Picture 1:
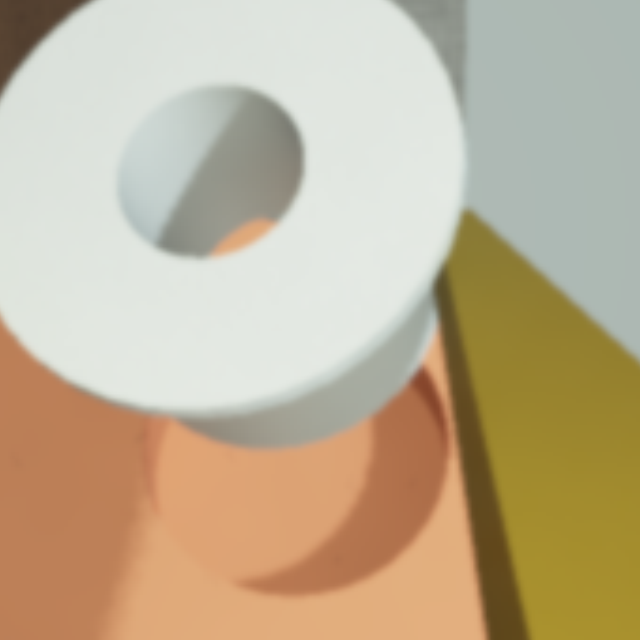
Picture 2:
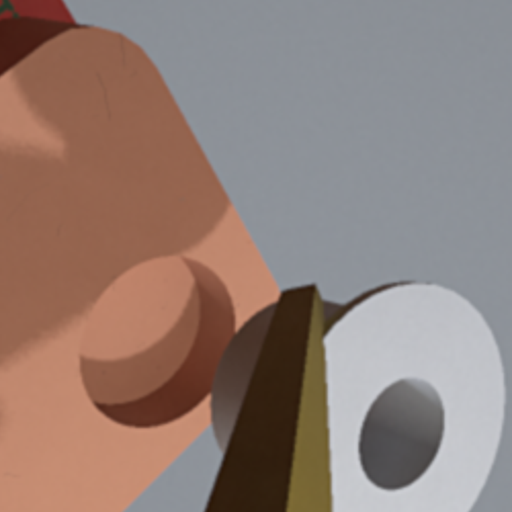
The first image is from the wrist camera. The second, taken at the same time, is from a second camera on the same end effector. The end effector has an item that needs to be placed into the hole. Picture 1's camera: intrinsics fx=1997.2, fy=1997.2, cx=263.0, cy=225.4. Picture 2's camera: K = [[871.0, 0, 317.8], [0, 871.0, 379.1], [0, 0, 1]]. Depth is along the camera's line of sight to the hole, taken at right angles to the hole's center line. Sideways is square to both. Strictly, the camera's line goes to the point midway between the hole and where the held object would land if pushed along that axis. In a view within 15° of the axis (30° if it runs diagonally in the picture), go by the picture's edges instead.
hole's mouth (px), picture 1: (295, 443)
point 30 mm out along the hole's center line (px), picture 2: (270, 408)

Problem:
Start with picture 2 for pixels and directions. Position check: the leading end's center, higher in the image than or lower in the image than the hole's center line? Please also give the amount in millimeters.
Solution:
higher, 3.8 mm

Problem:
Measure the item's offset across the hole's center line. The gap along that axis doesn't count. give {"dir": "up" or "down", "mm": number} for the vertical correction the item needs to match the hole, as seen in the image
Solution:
{"dir": "down", "mm": 3.8}

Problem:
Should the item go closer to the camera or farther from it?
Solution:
Closer
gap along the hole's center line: 30.9 mm
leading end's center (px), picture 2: (293, 392)
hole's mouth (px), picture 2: (162, 344)
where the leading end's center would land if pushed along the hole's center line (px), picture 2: (180, 329)
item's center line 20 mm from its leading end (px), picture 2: (382, 426)
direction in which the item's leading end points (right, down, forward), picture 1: [0.23, 0.42, 0.88]
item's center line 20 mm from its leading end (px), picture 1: (222, 192)
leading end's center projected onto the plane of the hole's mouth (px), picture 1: (299, 404)
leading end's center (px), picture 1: (279, 292)
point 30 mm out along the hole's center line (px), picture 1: (275, 340)

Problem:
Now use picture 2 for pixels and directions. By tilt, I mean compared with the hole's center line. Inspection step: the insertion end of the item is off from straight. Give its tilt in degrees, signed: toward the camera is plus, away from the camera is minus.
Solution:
-8°

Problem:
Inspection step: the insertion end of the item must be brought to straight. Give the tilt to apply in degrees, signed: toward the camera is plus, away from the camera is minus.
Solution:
8°

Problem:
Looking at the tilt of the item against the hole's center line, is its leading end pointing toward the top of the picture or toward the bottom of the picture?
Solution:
down

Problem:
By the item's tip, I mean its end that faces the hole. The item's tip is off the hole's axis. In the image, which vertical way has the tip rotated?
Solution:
Down

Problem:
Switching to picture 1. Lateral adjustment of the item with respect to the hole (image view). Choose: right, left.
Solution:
Left
